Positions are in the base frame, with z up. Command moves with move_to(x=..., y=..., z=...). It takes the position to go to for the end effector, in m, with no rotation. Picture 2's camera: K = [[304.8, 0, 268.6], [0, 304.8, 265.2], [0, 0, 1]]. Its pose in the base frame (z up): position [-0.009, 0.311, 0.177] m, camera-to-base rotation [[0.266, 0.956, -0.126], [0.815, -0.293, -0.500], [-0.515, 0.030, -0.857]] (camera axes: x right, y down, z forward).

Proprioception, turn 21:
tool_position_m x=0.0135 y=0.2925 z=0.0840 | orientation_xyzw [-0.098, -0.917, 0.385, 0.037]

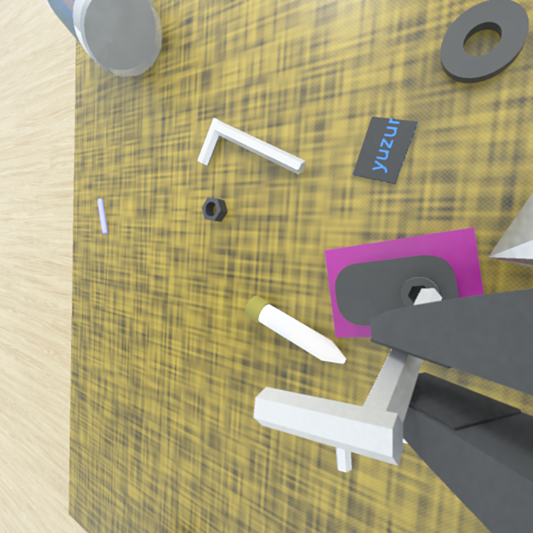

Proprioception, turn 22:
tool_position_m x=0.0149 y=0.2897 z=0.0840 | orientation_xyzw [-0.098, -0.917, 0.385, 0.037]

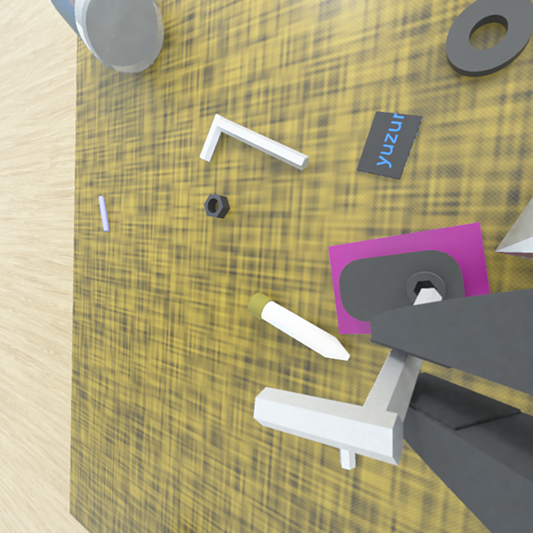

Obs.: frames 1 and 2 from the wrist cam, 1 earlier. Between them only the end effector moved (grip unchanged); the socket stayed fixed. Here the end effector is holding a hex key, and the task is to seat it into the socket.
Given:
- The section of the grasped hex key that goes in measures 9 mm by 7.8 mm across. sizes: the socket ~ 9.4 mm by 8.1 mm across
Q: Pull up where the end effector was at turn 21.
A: x=0.0135 y=0.2925 z=0.0840
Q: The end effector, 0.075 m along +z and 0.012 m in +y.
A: move_to(x=0.0149, y=0.3017, z=0.1590)
